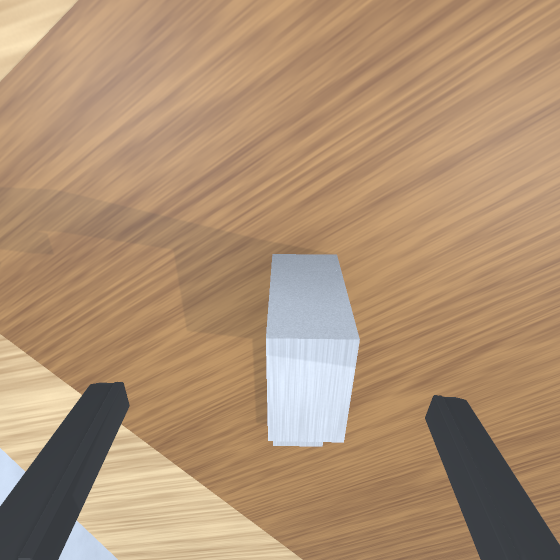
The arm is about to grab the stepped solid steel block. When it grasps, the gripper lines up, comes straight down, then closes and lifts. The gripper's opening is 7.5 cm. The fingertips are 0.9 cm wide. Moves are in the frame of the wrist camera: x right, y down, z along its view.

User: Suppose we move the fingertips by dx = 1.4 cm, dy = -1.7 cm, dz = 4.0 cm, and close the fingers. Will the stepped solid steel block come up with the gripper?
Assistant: Yes

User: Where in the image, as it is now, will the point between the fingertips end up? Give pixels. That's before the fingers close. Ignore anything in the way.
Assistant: [317, 315]
